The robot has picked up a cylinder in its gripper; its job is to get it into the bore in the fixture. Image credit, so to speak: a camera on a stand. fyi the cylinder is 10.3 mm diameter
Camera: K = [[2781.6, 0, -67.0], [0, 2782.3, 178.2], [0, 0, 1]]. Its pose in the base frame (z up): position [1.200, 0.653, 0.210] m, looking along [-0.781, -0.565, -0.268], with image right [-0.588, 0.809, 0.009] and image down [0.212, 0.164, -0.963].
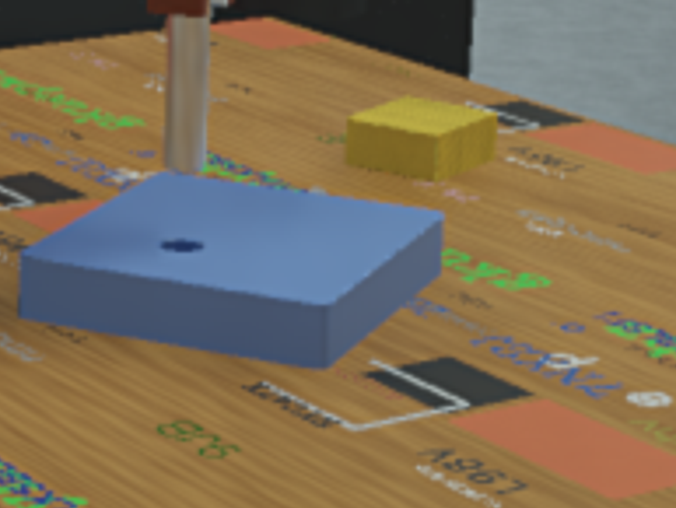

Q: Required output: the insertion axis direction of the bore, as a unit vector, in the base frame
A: [0.00, 0.00, -1.00]
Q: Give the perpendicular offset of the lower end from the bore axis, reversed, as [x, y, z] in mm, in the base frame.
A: [-0.1, 0.0, 0.0]
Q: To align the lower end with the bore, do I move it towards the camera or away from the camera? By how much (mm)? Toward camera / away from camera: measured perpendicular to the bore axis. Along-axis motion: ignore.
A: Hard to tell from this view: somewhere between 3.0 mm towards and 10.0 mm away. I'd look again from closer, or from another side.
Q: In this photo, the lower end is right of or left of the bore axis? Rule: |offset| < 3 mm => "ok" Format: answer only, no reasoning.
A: ok
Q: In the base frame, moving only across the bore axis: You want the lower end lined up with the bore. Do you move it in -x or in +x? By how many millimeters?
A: -x, 0.1 mm
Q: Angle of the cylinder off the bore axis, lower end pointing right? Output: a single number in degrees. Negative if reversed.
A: 0
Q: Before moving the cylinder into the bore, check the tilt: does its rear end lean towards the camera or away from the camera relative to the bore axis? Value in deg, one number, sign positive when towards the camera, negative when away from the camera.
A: 0
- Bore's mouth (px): [181, 244]
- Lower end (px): [183, 168]
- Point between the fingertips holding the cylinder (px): [190, 6]
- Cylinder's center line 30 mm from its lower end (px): [188, 45]
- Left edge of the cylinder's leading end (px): [165, 167]
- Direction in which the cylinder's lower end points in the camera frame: [-0.01, 0.96, 0.27]
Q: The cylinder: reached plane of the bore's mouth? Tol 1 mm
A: No
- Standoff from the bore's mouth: 19.1 mm
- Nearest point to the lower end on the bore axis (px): [183, 168]
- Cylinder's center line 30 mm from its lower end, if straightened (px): [188, 45]
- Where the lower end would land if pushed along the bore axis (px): [181, 244]
